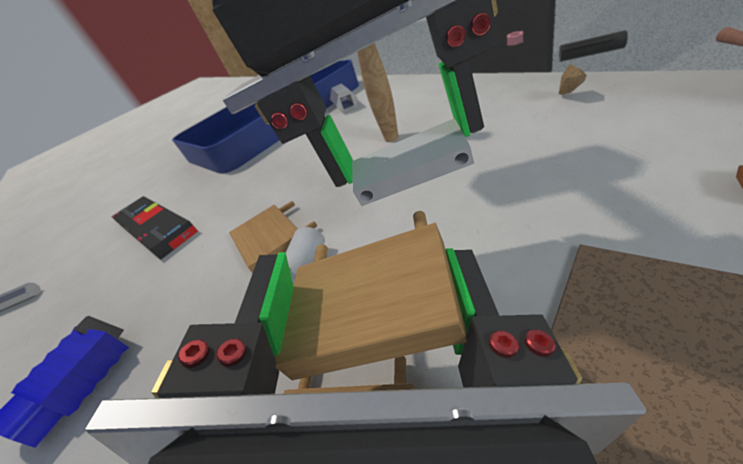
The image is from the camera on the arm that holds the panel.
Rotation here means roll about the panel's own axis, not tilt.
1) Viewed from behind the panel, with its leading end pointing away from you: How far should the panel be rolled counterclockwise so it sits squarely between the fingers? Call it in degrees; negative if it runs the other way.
-23

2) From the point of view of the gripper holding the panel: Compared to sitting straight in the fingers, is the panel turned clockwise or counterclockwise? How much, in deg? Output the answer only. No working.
23° counterclockwise
